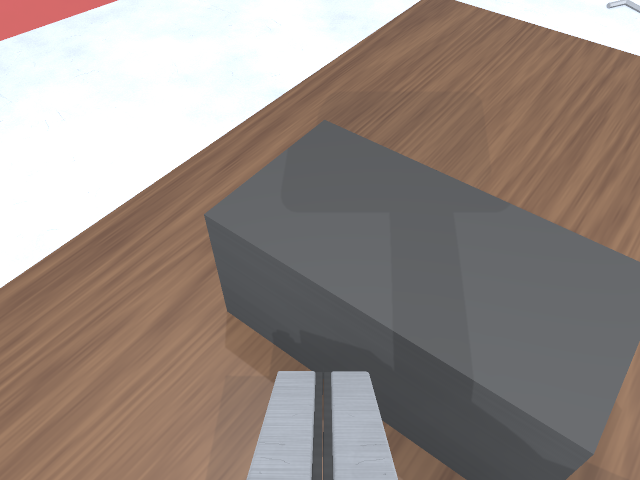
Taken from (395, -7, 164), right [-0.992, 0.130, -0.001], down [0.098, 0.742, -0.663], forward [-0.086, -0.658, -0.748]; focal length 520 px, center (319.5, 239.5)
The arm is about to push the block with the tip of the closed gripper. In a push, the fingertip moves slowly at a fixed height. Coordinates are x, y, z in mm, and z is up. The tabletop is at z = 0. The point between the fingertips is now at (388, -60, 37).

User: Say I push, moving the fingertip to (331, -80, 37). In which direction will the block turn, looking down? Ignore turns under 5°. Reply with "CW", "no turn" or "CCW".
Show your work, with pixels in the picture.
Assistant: The push goes from (322, 414) to (510, 323).
In the picture, it goes mostly right.
The center of mass is at (411, 295). Projected to the push's height, it's at (416, 273).
The push's line passes below the center of mass.
Pushing right, below the center of mass, turns it counterclockwise.
Answer: CCW

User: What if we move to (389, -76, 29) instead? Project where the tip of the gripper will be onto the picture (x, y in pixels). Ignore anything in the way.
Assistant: (310, 373)

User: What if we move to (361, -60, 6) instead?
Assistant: (410, 446)
